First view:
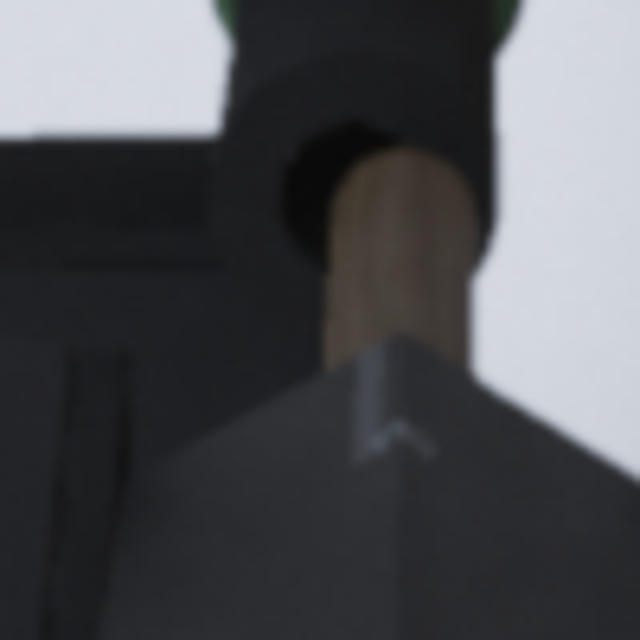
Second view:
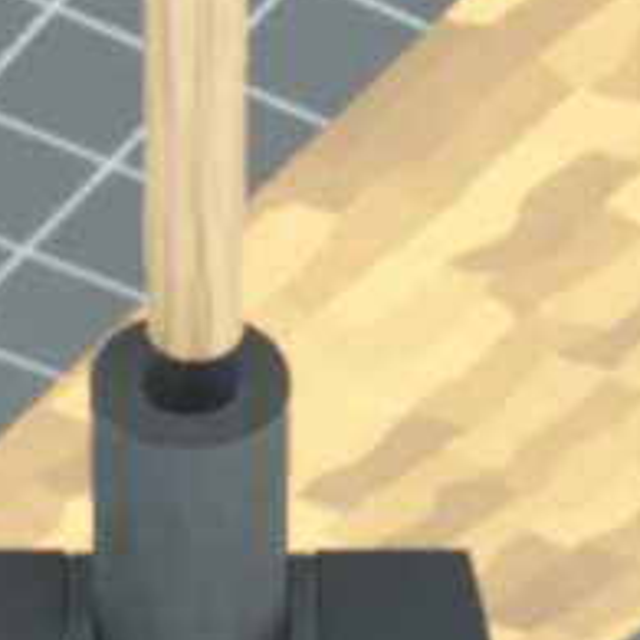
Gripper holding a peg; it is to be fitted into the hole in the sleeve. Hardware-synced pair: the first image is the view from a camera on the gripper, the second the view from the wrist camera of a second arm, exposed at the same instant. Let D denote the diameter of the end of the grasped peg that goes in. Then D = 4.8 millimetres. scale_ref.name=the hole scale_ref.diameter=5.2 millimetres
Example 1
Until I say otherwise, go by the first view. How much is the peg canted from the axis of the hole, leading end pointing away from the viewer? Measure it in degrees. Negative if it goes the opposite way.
0
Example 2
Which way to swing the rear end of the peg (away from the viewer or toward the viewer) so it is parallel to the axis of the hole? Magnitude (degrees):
0°
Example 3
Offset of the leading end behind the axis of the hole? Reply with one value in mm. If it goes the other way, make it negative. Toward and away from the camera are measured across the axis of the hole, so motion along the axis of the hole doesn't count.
0
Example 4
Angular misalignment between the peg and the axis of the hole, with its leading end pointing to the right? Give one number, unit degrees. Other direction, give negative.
0
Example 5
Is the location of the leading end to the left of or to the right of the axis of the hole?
Right
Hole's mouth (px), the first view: (355, 198)
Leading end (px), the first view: (405, 220)
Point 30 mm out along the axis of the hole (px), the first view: (338, 497)
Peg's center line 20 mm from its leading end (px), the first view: (400, 413)
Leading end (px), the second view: (195, 327)
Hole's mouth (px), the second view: (190, 377)
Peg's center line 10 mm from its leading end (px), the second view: (195, 168)
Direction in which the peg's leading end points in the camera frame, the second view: [0.00, 0.88, 0.48]
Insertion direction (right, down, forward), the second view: [0.00, 0.88, 0.48]
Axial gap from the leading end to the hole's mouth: 2 mm
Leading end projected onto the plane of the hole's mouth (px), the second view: (195, 354)
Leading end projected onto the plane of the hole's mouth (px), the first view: (405, 206)
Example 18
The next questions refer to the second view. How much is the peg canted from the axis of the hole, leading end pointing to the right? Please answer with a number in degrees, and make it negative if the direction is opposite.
0
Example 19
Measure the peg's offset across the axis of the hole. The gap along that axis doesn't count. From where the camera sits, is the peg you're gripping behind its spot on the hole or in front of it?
Behind
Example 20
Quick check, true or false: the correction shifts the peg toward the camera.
True
